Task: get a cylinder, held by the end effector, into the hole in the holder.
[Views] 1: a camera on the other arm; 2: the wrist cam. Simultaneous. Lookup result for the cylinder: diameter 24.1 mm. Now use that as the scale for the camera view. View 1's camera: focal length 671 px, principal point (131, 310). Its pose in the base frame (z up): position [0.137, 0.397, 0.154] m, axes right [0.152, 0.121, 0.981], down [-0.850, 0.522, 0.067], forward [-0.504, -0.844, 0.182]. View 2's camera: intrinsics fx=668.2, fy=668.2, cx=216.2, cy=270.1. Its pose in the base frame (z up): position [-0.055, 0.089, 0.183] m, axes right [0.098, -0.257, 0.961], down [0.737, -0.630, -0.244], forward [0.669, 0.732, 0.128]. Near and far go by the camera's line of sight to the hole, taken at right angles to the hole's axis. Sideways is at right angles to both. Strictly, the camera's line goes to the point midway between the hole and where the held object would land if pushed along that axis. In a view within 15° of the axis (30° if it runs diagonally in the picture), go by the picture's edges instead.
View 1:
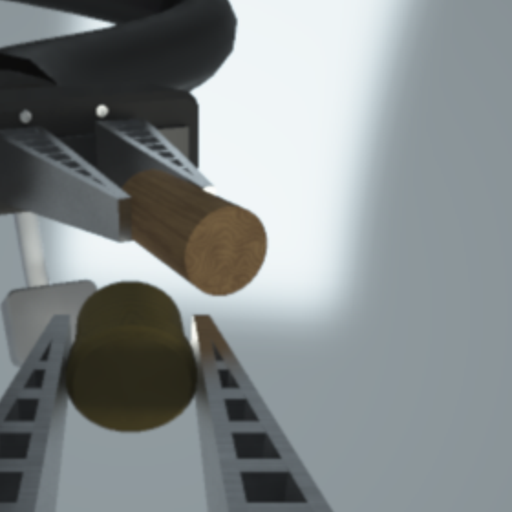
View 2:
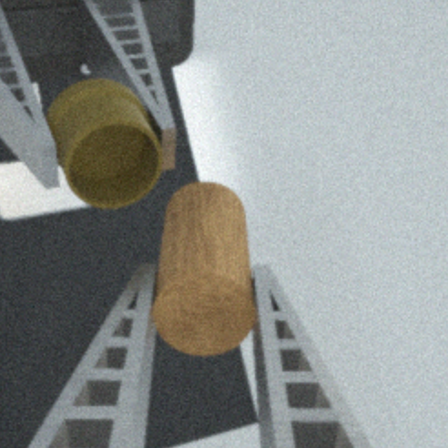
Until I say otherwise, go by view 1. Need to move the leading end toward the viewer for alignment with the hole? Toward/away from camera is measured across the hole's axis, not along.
no

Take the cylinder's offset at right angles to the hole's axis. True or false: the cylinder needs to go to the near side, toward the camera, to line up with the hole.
False

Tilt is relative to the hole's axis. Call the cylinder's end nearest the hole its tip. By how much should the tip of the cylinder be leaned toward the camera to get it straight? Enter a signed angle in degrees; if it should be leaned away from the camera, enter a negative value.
-4°

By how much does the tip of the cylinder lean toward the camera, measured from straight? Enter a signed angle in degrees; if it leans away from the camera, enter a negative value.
4°

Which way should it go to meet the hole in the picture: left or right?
Left

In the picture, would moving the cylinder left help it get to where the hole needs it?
Yes

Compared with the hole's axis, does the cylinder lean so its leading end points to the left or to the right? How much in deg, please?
right, 21°

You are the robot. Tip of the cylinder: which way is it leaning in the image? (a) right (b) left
a
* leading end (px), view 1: (227, 252)
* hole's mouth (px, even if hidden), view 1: (129, 327)
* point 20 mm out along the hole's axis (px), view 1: (127, 290)
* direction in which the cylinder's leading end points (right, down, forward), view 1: [0.37, 0.36, -0.86]
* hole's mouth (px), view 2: (115, 166)
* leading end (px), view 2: (205, 217)
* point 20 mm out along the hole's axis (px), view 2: (133, 204)
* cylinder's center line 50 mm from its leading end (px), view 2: (204, 314)
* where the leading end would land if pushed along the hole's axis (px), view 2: (199, 207)
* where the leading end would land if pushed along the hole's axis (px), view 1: (230, 262)

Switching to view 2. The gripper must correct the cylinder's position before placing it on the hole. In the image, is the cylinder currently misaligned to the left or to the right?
To the right
